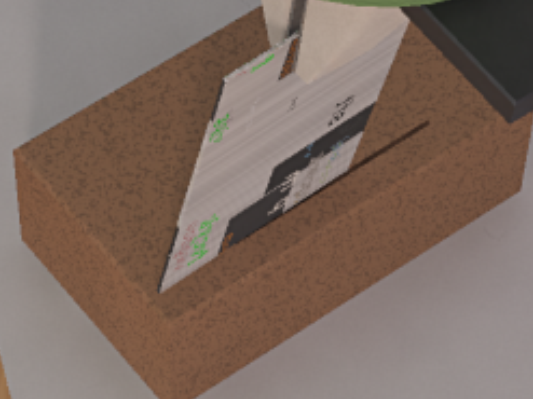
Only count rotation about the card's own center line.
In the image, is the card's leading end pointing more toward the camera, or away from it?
Away

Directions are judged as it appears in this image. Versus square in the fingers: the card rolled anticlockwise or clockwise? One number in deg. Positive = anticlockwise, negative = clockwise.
+3
